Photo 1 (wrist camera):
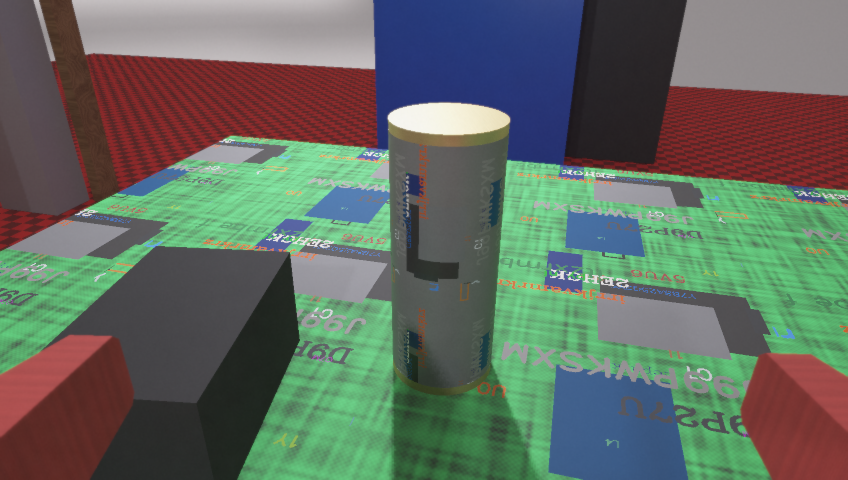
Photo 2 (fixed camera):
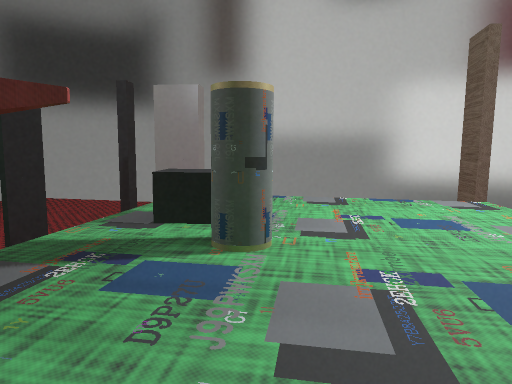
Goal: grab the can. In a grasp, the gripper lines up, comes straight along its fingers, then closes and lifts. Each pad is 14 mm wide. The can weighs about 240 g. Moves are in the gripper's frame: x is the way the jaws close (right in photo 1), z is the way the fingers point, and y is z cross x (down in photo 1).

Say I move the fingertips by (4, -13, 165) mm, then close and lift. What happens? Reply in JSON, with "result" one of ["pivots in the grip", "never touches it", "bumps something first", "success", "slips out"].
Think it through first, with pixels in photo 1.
Open fingertips: (326, 88) and (576, 92)
Their height above the table: 146 mm
Way in: clear.
Between the pads: nothing. They close 5 mm to the side of it.
Answer: {"result": "never touches it"}

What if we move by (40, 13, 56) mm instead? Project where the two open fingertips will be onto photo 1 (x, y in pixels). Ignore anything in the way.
(389, 273) and (785, 282)
